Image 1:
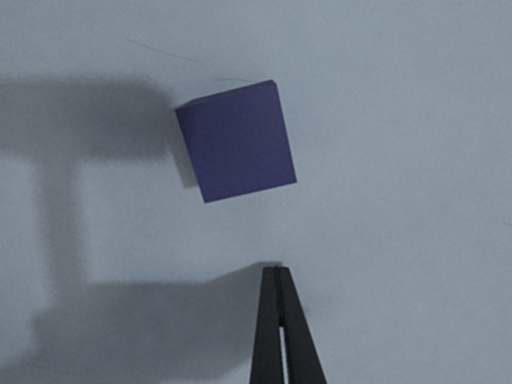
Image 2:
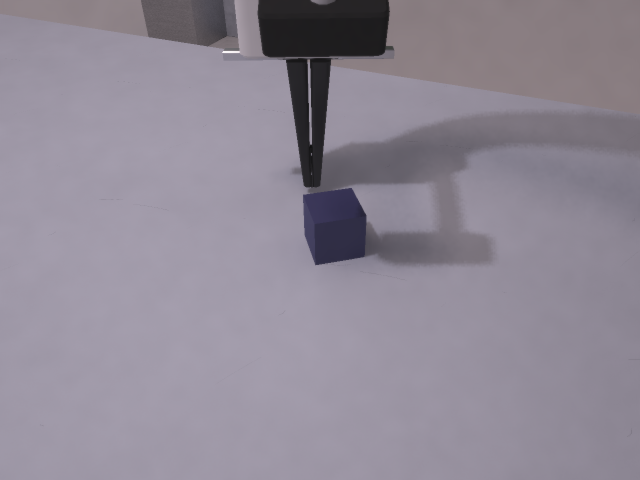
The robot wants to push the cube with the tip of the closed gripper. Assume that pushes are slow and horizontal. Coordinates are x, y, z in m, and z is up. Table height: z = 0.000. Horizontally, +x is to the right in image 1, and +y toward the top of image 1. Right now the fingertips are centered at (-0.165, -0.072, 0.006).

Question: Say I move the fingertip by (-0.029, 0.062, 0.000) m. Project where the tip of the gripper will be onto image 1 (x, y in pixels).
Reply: (210, 144)

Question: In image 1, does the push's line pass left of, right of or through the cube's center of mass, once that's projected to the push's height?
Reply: Left of it

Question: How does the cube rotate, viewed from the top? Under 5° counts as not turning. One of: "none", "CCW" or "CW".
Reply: CW

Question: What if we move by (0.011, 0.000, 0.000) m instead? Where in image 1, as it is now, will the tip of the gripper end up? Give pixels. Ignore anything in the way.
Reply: (299, 270)
